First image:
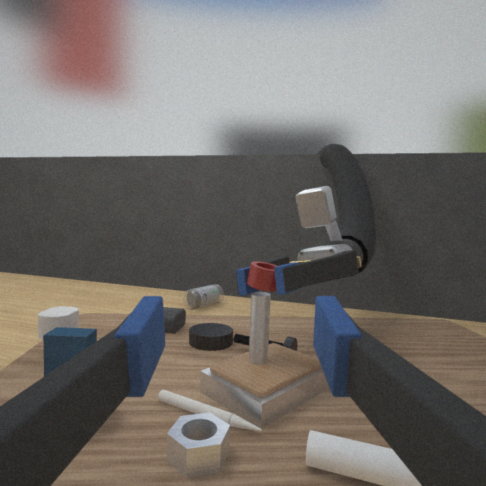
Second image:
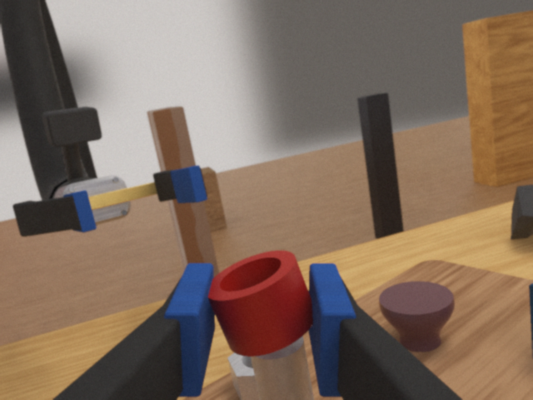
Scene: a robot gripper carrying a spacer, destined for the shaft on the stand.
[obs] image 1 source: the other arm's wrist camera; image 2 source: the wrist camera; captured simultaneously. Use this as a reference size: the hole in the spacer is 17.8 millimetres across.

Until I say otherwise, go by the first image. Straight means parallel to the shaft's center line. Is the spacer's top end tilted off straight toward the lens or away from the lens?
Toward the lens, 5 degrees.
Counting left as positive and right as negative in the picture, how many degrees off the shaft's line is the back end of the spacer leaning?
-9°
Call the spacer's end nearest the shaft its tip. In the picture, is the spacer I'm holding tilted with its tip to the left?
Yes
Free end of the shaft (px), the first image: [261, 294]
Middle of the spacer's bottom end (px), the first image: [262, 286]
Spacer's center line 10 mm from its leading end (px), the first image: [265, 274]
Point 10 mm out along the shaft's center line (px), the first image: [261, 282]
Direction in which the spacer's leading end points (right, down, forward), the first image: [-0.19, 0.96, 0.18]
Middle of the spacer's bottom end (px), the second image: [272, 327]
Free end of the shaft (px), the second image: [276, 343]
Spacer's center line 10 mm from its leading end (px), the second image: [259, 296]
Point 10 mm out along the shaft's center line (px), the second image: [270, 311]
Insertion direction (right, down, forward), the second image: [0.17, 0.96, 0.24]
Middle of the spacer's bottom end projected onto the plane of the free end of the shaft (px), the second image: [276, 346]
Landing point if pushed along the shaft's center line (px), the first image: [262, 293]
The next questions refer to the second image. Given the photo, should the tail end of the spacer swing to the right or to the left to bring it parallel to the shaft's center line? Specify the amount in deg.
10 degrees right
